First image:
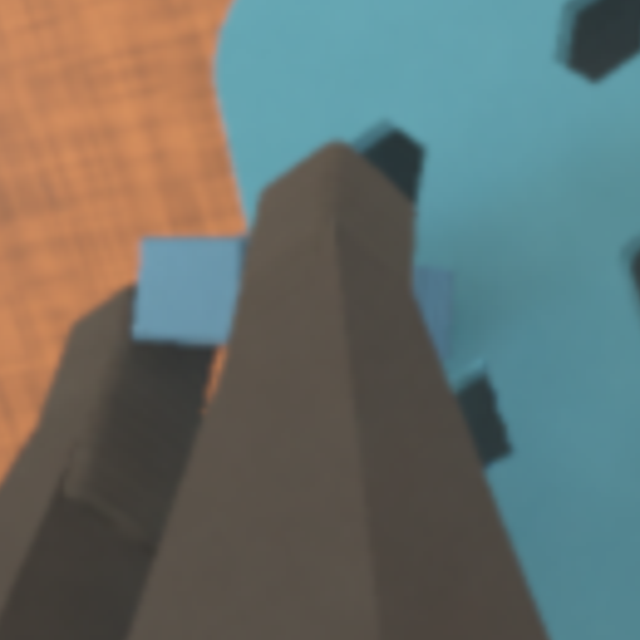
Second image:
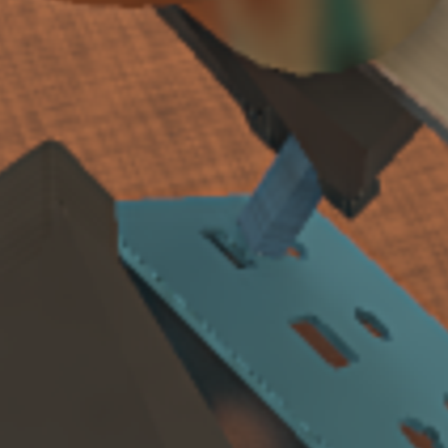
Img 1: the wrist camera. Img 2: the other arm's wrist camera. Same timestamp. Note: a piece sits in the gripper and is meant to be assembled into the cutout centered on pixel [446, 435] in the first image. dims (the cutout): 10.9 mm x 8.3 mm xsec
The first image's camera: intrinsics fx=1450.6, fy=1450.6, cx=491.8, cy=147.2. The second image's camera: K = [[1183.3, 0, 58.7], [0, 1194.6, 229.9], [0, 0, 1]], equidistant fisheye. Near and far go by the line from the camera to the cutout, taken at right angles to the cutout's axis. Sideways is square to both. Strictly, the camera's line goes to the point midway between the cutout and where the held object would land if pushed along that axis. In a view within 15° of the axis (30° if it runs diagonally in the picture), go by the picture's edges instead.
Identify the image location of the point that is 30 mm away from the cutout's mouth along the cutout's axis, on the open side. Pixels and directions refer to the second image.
(315, 127)
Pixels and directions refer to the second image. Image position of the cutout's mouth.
(228, 247)
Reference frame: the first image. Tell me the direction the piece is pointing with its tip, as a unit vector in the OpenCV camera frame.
[0.50, 0.17, 0.85]
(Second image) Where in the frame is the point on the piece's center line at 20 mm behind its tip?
(305, 166)
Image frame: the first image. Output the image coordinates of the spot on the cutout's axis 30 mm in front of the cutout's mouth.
(186, 364)
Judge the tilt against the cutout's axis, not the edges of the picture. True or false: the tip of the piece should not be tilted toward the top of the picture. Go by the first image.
True
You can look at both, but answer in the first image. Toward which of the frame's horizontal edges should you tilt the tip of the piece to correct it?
Toward the bottom edge
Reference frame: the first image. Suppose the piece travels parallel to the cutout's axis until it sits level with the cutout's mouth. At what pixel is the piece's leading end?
(413, 317)
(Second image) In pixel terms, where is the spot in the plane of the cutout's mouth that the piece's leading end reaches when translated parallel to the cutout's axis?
(255, 244)
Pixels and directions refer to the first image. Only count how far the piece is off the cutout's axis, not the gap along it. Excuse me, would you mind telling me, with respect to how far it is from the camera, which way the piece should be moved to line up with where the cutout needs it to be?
Nearer the camera
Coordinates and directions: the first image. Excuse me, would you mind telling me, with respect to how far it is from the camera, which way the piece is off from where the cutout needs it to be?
Too far from the camera
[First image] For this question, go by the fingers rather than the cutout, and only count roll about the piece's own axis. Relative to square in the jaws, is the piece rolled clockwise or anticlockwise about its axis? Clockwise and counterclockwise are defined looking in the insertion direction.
clockwise
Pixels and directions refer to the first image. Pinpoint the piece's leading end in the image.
(405, 314)
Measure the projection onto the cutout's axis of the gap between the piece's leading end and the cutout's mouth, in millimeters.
1 mm
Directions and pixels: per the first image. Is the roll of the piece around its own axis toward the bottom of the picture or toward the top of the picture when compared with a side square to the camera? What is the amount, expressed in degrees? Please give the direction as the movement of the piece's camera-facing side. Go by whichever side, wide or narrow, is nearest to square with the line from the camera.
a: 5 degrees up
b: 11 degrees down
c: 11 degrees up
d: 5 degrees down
a
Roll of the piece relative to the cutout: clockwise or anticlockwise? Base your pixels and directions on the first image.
clockwise
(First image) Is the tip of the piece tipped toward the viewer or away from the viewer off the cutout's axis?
away
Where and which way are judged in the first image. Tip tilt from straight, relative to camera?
8° away from the camera.
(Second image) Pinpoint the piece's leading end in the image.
(258, 240)
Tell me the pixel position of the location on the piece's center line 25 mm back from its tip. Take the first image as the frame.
(217, 291)
